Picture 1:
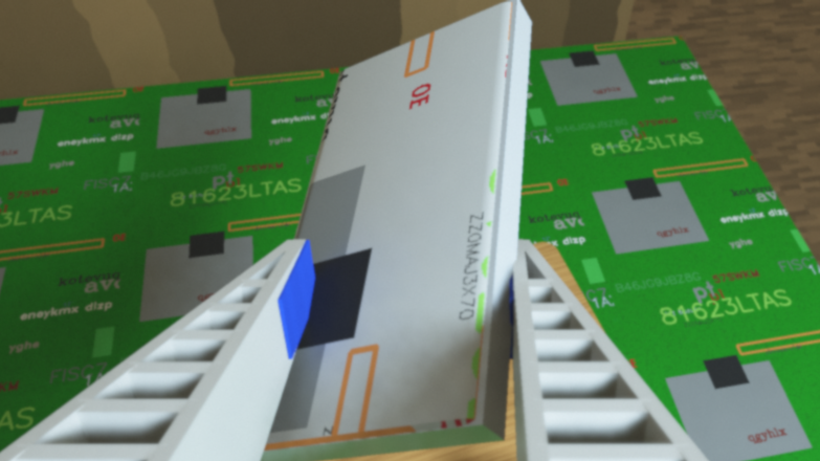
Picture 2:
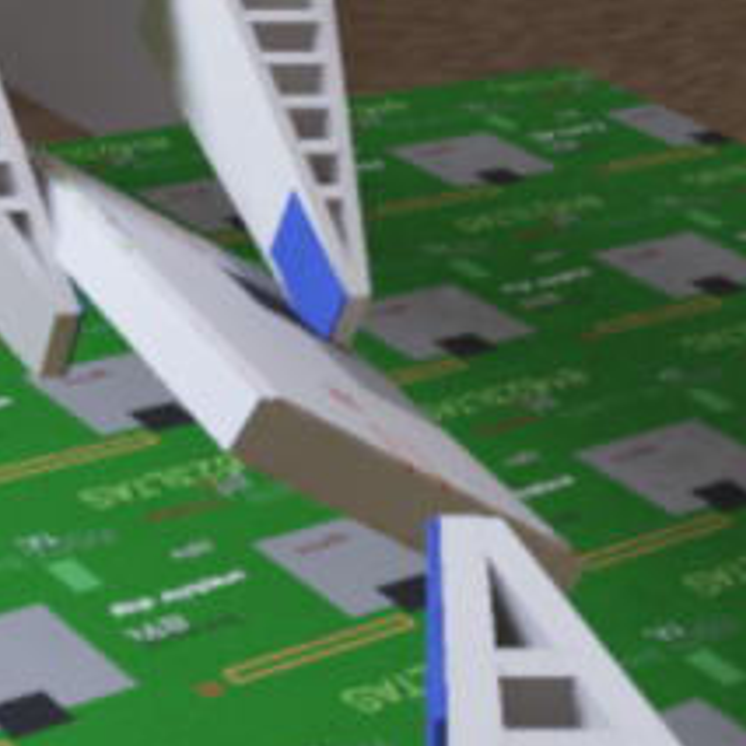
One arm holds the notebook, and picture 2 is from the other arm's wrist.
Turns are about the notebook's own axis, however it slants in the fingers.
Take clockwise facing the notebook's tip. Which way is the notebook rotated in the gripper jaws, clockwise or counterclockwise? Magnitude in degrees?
Clockwise, 28 degrees
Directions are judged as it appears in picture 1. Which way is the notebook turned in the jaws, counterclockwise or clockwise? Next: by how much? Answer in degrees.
Counterclockwise, 28 degrees
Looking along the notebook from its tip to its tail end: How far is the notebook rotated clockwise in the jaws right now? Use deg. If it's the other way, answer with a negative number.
+28
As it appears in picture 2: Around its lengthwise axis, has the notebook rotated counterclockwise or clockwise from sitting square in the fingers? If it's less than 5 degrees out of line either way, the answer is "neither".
Clockwise
